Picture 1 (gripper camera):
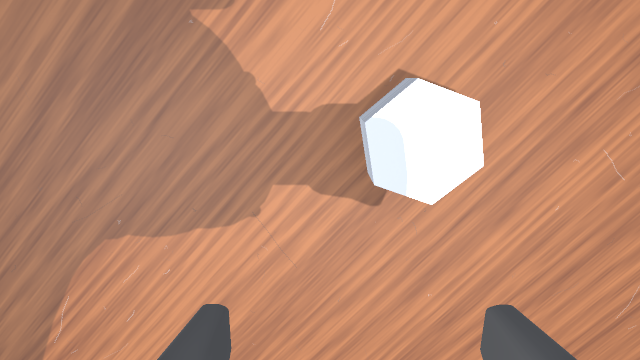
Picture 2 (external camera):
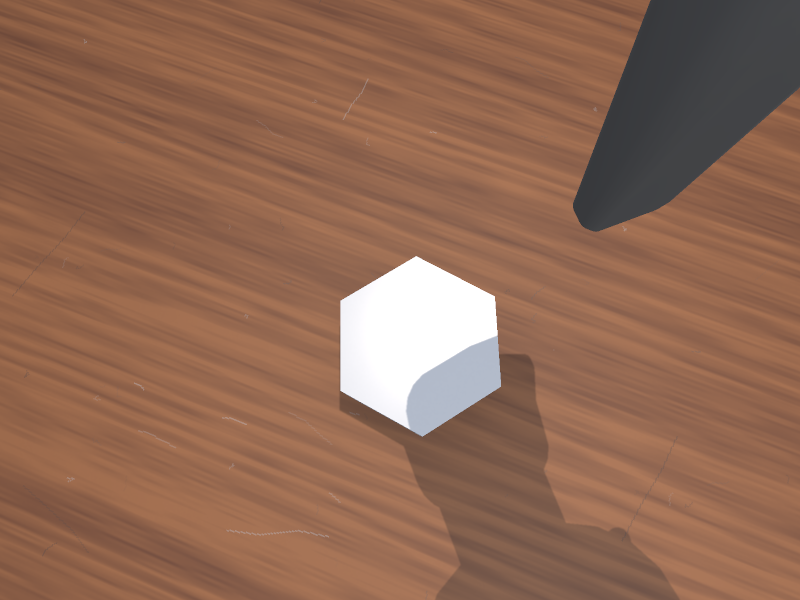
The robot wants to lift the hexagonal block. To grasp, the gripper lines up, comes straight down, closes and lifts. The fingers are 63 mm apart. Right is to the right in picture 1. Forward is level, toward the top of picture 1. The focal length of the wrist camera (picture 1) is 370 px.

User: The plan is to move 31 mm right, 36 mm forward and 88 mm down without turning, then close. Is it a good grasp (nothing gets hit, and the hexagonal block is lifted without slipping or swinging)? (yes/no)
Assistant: yes

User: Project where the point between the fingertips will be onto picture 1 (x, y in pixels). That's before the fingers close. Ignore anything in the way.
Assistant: [407, 133]

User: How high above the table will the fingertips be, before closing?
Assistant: 7 mm

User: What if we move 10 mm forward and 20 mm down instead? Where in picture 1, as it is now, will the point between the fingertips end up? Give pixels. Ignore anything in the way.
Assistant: [350, 255]

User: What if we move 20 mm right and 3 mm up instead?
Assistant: [438, 337]
